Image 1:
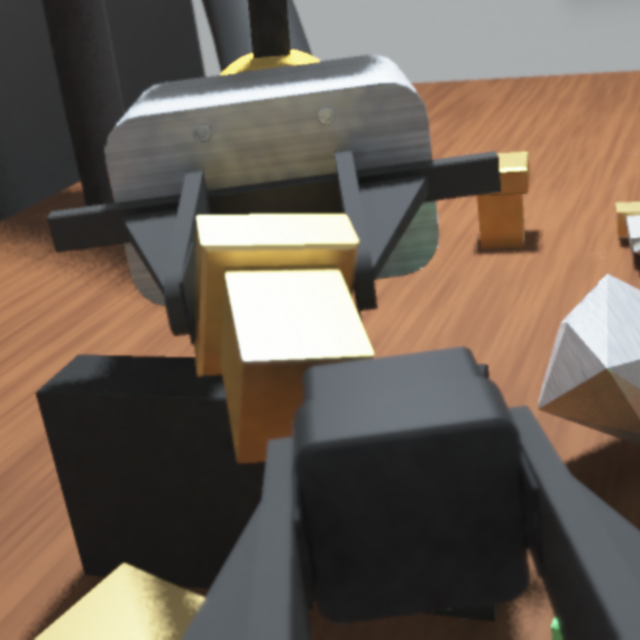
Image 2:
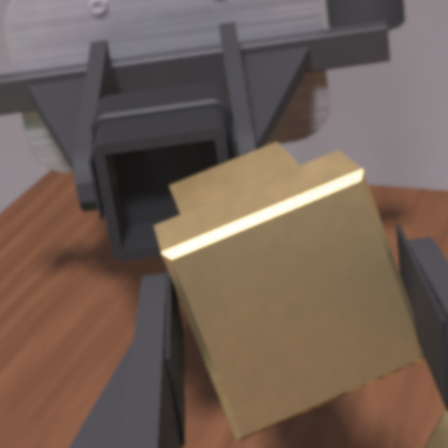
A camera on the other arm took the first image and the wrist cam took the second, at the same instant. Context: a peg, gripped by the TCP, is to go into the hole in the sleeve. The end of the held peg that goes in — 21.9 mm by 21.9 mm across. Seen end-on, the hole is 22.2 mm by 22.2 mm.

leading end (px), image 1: [304, 409]
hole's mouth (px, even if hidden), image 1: [395, 431]
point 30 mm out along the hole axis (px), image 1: [377, 345]
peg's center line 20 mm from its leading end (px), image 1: [285, 342]
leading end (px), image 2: [242, 215]
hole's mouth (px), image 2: [167, 196]
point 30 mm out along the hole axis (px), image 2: [166, 278]
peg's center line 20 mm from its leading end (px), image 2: [265, 251]
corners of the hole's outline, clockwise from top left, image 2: [104, 154], [214, 139], [228, 237], [122, 251]
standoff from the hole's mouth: 11.1 mm
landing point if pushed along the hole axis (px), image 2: [239, 188]
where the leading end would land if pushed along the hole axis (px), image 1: [305, 446]

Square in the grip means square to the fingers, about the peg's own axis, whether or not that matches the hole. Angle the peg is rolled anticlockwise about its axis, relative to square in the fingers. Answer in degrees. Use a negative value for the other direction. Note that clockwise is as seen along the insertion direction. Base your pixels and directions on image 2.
12

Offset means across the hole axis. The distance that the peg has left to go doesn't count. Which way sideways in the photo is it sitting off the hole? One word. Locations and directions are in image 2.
right

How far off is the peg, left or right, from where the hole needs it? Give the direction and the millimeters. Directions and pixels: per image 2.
14.5 mm right

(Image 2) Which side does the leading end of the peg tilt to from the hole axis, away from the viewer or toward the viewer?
away

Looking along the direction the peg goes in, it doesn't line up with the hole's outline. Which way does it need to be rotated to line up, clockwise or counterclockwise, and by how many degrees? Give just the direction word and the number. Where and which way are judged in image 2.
clockwise 12

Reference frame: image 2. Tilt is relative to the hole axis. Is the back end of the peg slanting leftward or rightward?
It slants rightward.

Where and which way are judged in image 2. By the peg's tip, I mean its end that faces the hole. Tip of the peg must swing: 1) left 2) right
2

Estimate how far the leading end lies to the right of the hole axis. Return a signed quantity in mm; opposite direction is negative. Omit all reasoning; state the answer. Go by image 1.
-14.5

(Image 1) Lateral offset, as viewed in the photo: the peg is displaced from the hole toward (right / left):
Left
